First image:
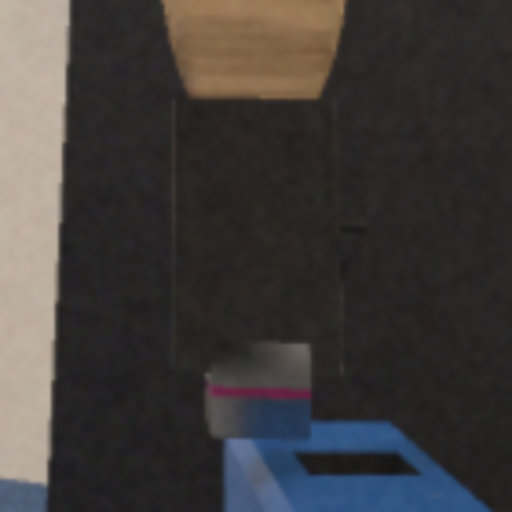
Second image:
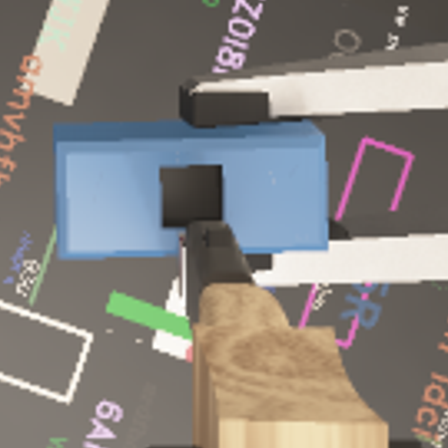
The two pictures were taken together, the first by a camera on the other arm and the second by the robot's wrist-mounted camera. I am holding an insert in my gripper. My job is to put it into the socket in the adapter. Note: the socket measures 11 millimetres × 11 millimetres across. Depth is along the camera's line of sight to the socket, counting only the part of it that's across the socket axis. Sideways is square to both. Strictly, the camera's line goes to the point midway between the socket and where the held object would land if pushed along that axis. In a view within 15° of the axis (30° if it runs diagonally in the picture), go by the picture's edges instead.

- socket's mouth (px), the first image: (355, 463)
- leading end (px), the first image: (256, 432)
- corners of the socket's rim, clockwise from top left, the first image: (291, 451), (397, 451), (423, 475), (309, 475)
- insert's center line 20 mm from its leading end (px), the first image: (254, 223)
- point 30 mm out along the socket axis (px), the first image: (343, 155)
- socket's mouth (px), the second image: (192, 196)
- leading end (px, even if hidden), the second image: (205, 260)
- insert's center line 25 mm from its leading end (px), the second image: (223, 312)
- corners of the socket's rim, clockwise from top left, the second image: (159, 166), (222, 164), (224, 227), (161, 229)
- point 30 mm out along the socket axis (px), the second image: (220, 254)
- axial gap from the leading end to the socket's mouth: 3 mm
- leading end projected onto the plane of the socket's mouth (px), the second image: (202, 254)
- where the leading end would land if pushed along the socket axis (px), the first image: (257, 466)
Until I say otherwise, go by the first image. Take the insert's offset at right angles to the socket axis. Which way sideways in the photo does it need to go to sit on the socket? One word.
right
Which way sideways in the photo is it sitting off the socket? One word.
left
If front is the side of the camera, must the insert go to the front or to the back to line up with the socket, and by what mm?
To the back, 3 mm.
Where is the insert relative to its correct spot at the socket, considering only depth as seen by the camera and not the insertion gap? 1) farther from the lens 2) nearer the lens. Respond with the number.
2
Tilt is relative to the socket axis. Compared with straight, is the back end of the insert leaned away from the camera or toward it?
Away from the camera
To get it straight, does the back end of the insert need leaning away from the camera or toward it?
Toward the camera
